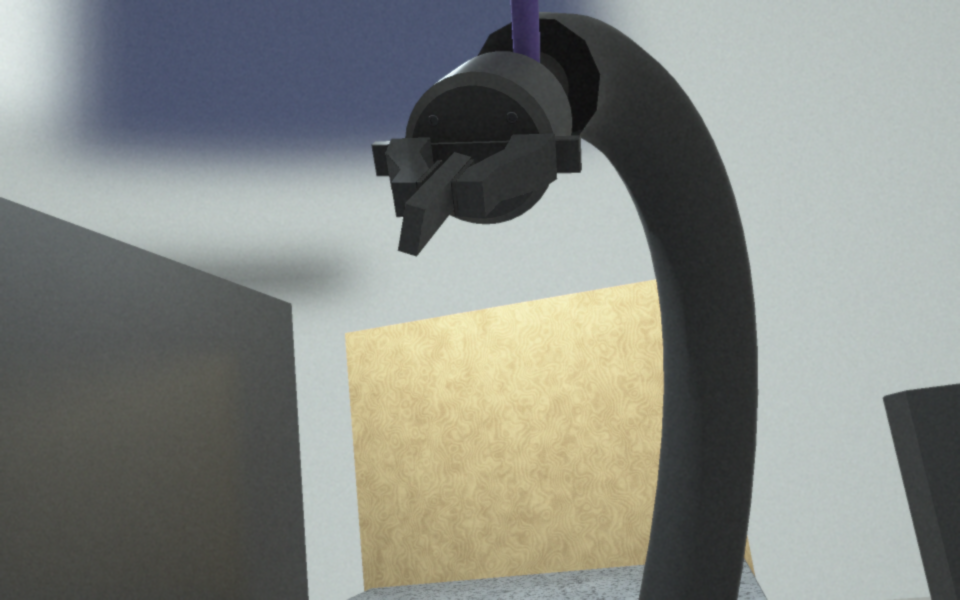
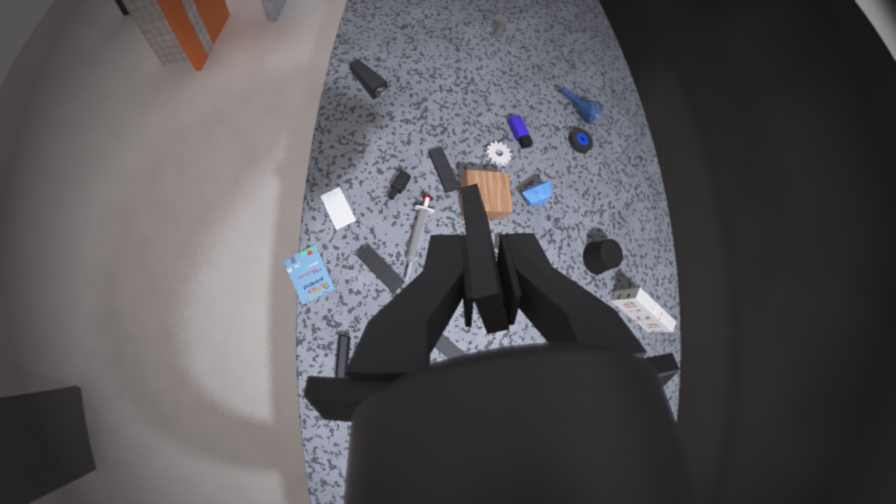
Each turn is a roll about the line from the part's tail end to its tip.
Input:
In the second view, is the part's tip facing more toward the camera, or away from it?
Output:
away

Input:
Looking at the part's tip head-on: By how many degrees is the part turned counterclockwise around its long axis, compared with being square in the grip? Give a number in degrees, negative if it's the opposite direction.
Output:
-18

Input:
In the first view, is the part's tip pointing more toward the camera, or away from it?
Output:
toward

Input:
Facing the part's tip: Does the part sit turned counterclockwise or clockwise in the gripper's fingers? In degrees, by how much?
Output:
clockwise, 18 degrees
